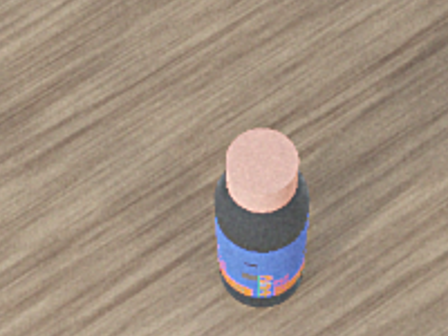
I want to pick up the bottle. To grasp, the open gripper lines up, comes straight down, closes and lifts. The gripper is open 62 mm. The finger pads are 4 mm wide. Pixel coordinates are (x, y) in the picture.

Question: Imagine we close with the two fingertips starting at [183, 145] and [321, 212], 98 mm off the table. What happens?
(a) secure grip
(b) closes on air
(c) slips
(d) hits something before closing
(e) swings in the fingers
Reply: a
